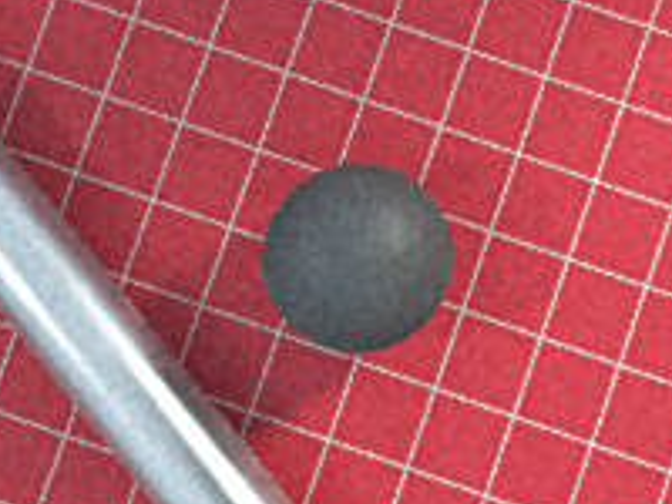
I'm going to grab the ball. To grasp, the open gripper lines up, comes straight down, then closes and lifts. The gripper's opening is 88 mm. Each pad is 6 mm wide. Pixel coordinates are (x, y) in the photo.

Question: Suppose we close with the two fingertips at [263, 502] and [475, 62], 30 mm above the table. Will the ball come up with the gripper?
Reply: No
